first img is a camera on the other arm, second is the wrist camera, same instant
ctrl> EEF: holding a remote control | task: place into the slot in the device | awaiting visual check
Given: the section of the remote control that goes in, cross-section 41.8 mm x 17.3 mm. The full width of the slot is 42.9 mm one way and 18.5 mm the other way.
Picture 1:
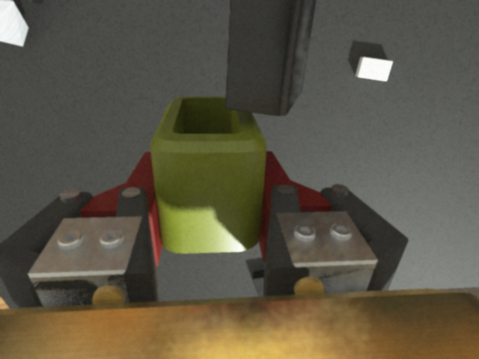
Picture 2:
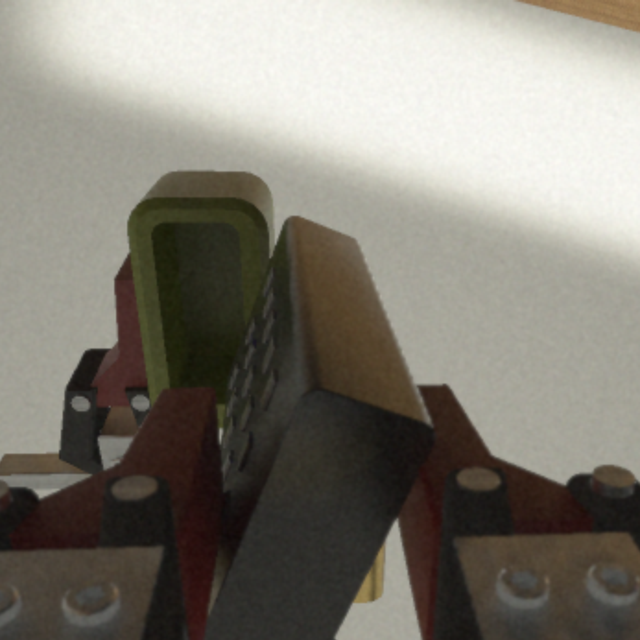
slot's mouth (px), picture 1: (207, 112)
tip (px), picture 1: (269, 98)
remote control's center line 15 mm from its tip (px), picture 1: (274, 48)
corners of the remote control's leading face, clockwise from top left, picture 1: (222, 108), (258, 85), (302, 91), (285, 117)
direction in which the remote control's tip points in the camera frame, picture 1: [-0.06, 0.89, 0.45]
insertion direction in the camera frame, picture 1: [-0.02, 0.89, 0.46]
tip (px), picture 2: (292, 316)
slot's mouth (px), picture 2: (203, 319)
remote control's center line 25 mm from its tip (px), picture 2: (295, 361)
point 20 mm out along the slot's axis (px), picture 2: (192, 354)
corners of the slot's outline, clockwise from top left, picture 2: (149, 222), (238, 222), (250, 404), (171, 405)
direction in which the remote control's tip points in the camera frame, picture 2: [-0.11, -0.50, 0.86]
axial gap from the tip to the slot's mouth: 4.1 mm
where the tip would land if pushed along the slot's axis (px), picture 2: (292, 309)
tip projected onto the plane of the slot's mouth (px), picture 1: (268, 110)
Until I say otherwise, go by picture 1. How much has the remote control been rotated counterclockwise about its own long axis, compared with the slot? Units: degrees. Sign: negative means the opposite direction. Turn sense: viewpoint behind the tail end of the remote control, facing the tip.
-22
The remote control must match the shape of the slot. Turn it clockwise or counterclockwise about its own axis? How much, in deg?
22° counterclockwise
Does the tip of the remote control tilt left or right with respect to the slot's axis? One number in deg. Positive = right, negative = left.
-2
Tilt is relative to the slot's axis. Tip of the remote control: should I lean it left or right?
Right.
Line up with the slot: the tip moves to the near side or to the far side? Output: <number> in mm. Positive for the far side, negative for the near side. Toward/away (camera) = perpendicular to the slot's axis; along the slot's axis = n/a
-4.0
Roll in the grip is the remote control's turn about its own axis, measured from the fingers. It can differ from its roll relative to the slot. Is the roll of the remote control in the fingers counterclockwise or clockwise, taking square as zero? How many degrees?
22° clockwise
